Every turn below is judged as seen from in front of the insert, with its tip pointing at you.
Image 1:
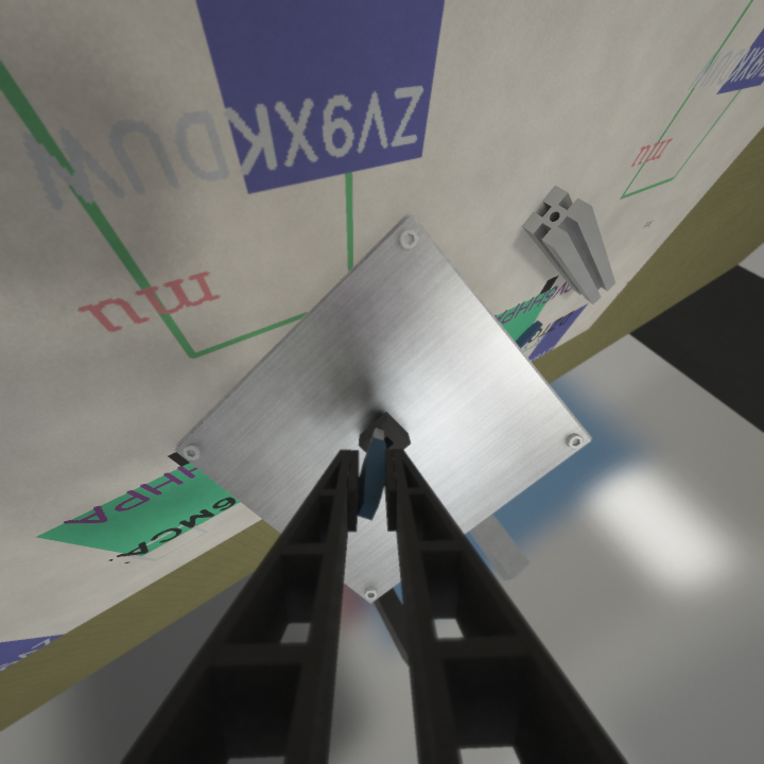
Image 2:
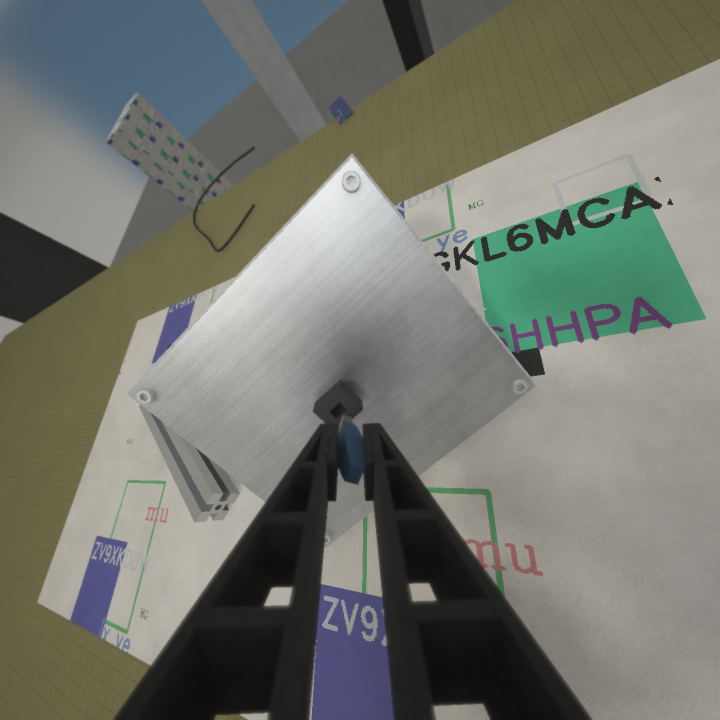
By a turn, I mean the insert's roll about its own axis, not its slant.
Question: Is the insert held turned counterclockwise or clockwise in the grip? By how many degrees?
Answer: Counterclockwise, 20 deg

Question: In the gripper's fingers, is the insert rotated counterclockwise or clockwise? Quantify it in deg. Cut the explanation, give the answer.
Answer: Counterclockwise, 20 deg
